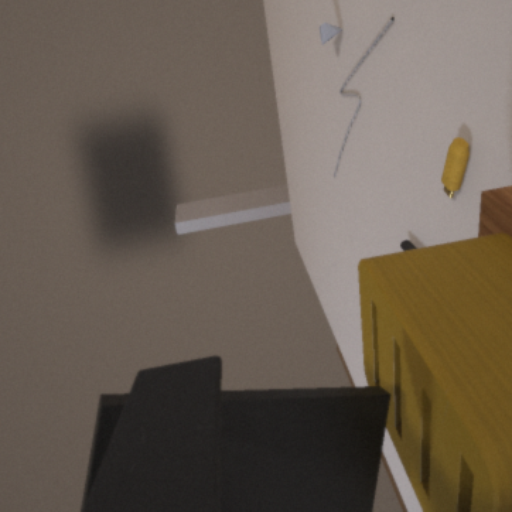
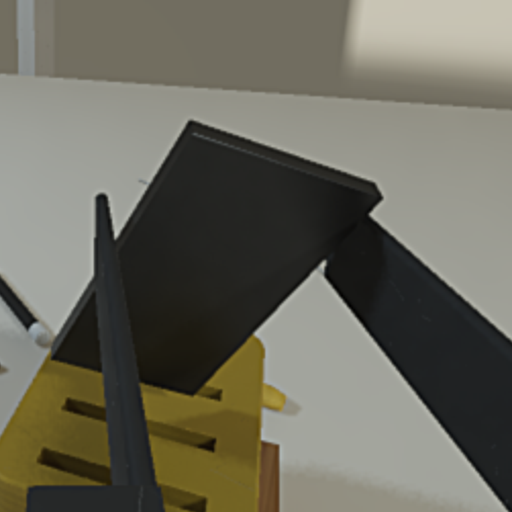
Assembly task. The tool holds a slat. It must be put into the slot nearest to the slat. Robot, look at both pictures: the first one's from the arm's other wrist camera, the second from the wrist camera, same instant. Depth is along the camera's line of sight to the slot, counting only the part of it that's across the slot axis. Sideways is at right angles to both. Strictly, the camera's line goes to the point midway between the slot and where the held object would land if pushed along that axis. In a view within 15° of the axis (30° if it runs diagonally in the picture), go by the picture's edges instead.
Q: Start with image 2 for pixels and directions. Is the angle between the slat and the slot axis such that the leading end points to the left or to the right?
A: left
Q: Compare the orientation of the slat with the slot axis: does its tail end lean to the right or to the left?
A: right
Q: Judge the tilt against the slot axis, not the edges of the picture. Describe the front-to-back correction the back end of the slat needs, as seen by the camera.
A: Leaning away from the camera
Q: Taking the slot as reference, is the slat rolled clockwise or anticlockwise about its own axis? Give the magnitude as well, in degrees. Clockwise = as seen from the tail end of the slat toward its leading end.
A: anticlockwise, 20°
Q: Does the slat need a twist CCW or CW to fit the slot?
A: It needs a 20° twist CW.
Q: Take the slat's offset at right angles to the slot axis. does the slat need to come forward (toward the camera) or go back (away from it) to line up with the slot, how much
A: forward, 2.8 mm
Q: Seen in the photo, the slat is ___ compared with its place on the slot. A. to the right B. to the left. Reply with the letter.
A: B
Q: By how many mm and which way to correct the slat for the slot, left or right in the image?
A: 4.8 mm right
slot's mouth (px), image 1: (425, 445)
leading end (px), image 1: (374, 460)
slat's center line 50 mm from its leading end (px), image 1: (232, 475)
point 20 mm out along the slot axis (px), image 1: (363, 457)
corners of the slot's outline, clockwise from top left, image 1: (421, 386), (431, 402), (428, 499), (420, 482)
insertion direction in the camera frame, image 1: [0.98, -0.18, 0.02]
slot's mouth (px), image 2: (136, 422)
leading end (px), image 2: (122, 370)
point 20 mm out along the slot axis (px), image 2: (138, 367)
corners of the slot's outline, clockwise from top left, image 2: (67, 396), (215, 437), (213, 451), (61, 409)
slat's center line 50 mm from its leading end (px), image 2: (200, 270)
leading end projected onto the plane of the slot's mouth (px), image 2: (121, 414)
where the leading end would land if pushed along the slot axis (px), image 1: (422, 451)
